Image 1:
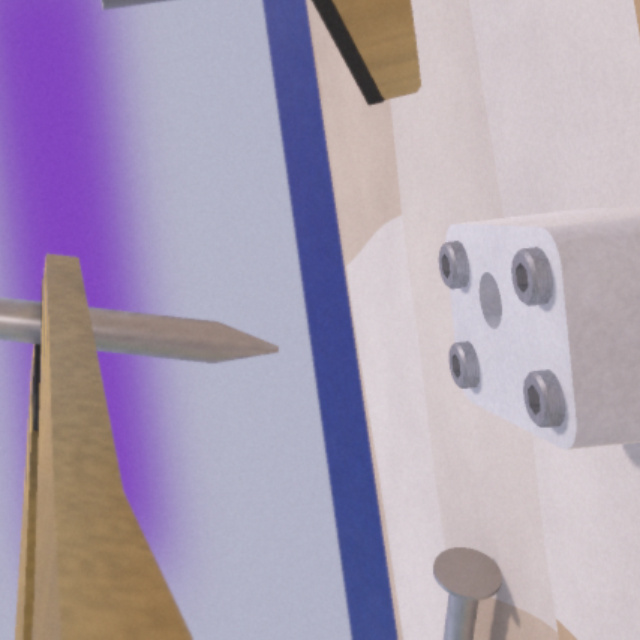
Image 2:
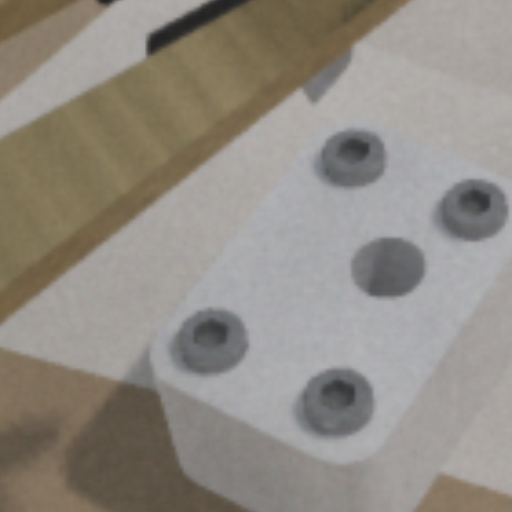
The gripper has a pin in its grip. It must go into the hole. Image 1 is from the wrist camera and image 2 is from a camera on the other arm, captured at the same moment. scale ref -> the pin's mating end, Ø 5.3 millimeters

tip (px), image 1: (278, 349)
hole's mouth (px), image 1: (490, 300)
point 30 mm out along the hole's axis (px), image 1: (251, 327)
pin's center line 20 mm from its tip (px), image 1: (119, 331)
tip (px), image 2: (313, 100)
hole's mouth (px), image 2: (388, 267)
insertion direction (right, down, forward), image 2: [0.04, 0.64, 0.77]
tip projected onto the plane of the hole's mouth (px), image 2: (340, 292)
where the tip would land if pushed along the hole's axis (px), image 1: (506, 324)
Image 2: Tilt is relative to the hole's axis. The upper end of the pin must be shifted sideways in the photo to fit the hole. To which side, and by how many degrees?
Left, 7°
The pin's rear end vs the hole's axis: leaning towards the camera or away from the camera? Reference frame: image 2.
towards
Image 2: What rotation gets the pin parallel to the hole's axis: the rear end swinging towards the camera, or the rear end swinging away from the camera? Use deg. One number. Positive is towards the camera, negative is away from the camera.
-13
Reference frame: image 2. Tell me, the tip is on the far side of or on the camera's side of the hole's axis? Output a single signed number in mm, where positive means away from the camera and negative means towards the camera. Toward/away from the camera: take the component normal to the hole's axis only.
-2.2
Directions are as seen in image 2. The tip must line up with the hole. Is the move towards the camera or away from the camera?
away
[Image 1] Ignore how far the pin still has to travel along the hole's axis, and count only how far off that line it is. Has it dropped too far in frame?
Yes
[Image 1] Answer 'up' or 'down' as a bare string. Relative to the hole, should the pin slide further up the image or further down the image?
up
